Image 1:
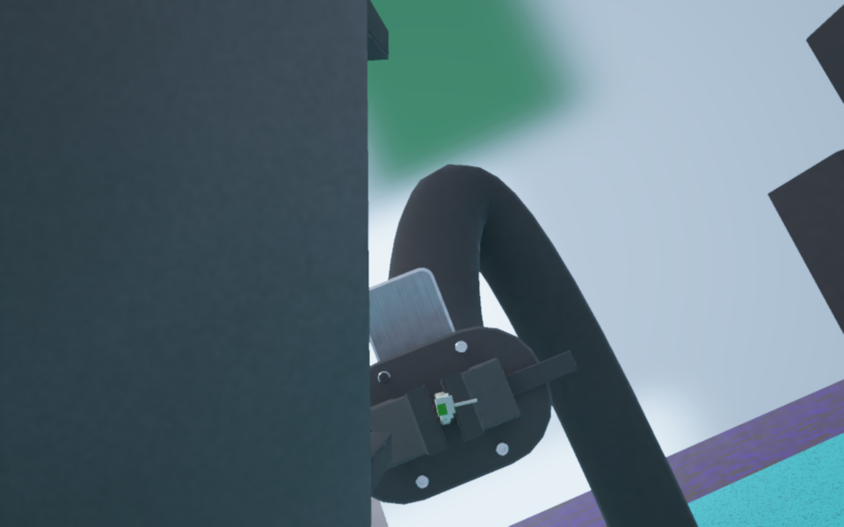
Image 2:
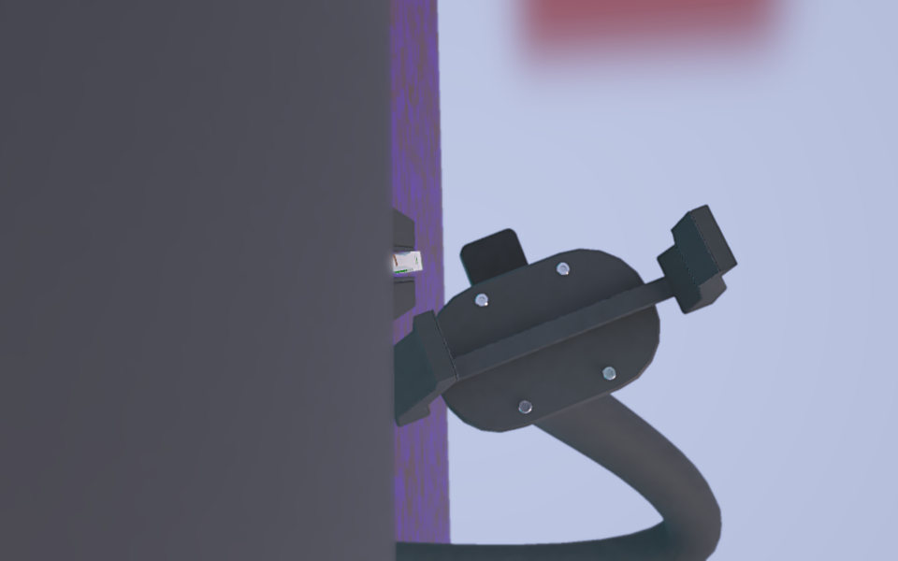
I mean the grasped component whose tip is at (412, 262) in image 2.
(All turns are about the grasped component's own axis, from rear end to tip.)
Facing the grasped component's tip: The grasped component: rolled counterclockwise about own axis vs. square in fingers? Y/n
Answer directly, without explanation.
No
